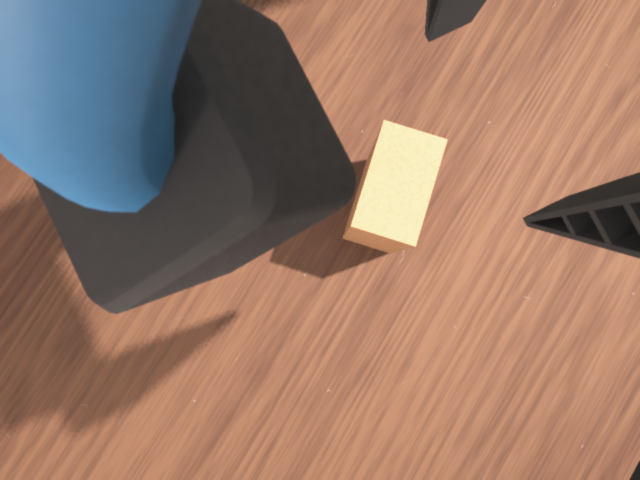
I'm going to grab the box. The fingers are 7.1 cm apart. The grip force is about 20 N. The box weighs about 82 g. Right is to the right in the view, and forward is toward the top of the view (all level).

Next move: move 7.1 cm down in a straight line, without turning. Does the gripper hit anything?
No.
